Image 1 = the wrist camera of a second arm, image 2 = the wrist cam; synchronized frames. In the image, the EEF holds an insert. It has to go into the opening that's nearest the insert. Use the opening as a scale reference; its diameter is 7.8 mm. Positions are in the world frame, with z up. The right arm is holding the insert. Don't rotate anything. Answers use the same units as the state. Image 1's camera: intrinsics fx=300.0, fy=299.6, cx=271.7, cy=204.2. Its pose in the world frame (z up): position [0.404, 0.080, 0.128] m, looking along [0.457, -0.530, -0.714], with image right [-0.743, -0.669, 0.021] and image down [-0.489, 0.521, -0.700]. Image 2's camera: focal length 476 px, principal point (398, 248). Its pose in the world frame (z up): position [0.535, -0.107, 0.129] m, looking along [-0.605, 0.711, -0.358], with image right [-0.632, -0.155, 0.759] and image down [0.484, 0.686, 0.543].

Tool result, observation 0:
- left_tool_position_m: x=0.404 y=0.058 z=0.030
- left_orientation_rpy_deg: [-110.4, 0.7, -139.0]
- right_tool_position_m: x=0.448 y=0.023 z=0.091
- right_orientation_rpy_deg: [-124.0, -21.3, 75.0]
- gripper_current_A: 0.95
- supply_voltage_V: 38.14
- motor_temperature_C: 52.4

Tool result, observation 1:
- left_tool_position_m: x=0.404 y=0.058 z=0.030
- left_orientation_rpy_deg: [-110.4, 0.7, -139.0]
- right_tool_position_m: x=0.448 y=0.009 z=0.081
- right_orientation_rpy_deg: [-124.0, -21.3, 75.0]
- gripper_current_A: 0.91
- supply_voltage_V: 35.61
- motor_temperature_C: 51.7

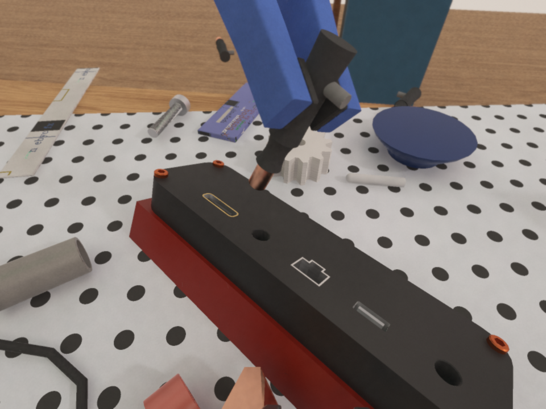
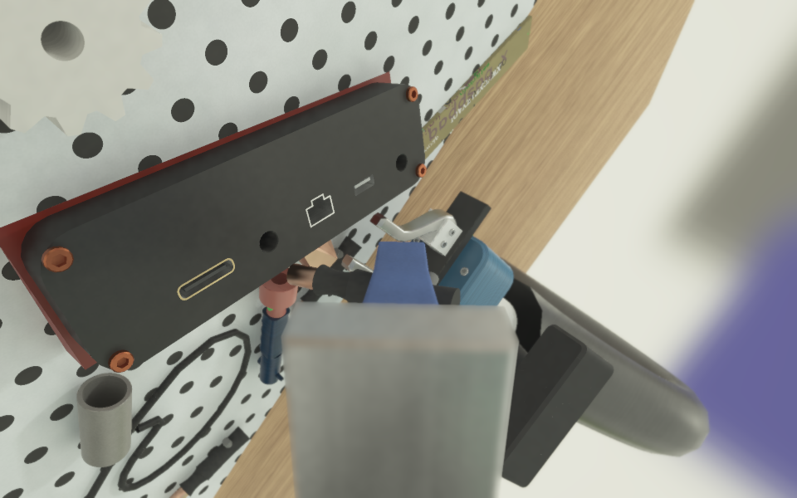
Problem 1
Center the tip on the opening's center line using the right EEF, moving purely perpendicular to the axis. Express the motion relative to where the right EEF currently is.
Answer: x=-0.007 y=-0.003 z=-0.001
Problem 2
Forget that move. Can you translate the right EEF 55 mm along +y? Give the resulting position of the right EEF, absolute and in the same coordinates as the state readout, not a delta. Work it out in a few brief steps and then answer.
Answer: Now at x=0.448 y=0.009 z=0.081
Move by x=0.000 y=0.055 z=0.000
x: 0.448 + 0.000 = 0.448
y: 0.009 + 0.055 = 0.064
z: 0.081 + 0.000 = 0.081
Answer: x=0.448 y=0.064 z=0.081
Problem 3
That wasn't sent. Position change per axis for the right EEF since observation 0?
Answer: x=0.000 y=-0.014 z=-0.010
